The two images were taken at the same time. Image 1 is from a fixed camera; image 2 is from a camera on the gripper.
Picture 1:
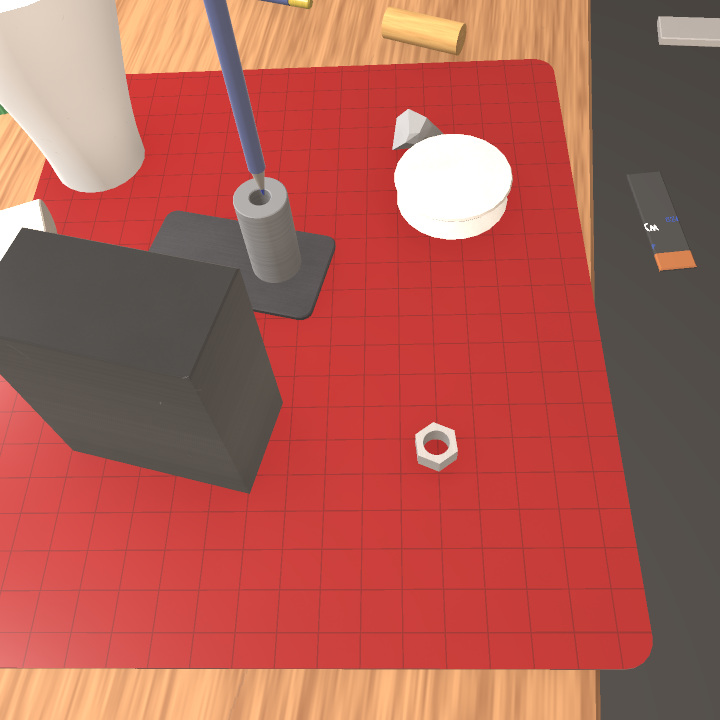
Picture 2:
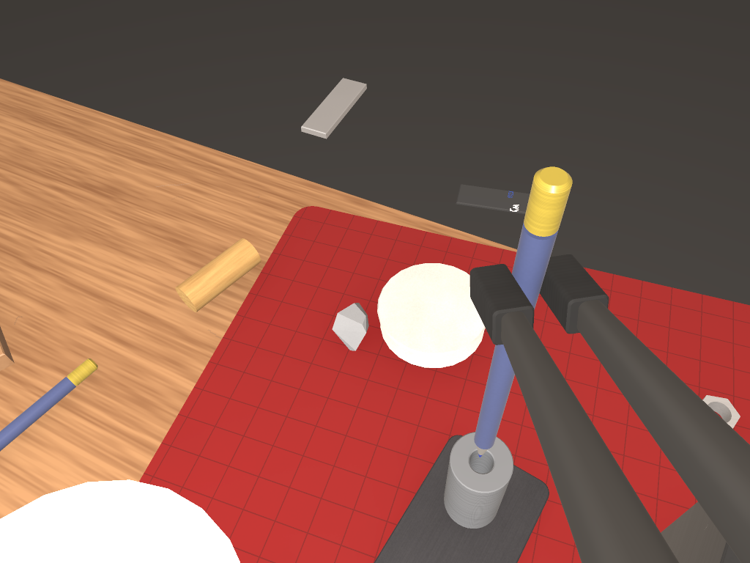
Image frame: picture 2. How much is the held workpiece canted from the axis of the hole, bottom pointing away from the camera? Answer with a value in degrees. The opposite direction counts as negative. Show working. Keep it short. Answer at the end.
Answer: If it were straight, the held workpiece would be seen about 22° from end-on
It's seen about 22° from end-on
Its upper end leans 22 - 22 = 0°
Answer: 0

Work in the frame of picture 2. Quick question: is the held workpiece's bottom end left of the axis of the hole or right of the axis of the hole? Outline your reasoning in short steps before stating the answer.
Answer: Bottom at (479, 456), hole at (481, 460)
Gap along the axis ≈ 0.2 mm
Pushed straight in, it lands at (479, 456)
Its miss has a component of 3.0 px left
Scale that way ≈ 2.74 px/mm
Offset = 3.0 / 2.74 = 1.1 mm
Answer: Left

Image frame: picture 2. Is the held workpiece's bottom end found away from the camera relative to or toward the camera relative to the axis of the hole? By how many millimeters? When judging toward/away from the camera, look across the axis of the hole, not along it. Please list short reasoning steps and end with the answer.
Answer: Picture 2: bottom at (479, 456), hole at (481, 460)
Picture 1: bottom at (263, 194), hole at (260, 196)
Let g be the gap along the axis, d the offset away from picture 2's camera, and s the offset to the right in picture 2
s ≈ -1.1 mm
In picture 2 it looks 1.4 mm out along the axis: 0.37 g + 0.93 d + 0.01 s = 1.4
In picture 1 it looks 0.6 mm out along the axis: 0.7 g - 0.2 d - 0.69 s = 0.6
Solving: g = 0.2 mm, d = 1.4 mm
Answer: Away, 1.4 mm

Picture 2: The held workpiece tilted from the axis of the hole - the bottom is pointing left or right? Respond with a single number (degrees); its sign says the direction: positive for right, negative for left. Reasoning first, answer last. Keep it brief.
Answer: Bottom at (479, 456)
50 mm back along its center line: (495, 396)
If it were straight, that would be at (495, 395)
The difference has a component of 0.5 px right
At about 3.31 px/mm, that's 0.5 / 3.31 = 0.2 mm
Its upper end leans asin(0.2 / 50) = 0° that way
Answer: 0
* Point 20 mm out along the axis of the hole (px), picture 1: (251, 162)
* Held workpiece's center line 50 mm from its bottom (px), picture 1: (240, 101)
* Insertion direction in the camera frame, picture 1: [0.05, 0.51, 0.86]
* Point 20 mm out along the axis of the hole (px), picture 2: (487, 439)
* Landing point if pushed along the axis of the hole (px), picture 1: (263, 194)
